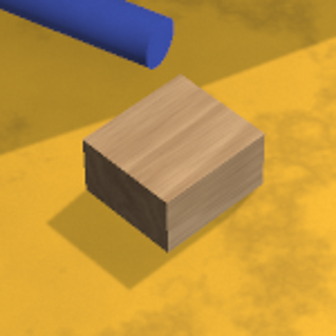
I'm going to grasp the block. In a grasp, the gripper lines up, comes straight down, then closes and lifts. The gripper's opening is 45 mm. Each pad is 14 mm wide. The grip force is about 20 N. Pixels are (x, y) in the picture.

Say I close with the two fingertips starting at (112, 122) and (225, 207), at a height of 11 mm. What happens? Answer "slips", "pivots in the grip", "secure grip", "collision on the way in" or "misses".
secure grip
